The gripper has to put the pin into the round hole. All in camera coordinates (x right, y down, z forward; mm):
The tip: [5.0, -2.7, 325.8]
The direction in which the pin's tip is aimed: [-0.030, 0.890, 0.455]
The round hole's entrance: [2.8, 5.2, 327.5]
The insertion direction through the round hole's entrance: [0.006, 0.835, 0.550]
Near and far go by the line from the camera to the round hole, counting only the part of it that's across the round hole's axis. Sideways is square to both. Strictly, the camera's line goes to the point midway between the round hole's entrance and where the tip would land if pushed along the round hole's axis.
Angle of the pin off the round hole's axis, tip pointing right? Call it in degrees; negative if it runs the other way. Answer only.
-2
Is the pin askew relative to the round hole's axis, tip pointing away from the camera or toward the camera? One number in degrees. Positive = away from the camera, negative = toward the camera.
-6
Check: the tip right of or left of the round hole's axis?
right
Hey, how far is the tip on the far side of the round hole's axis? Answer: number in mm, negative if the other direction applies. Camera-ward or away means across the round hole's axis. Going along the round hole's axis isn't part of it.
2.9
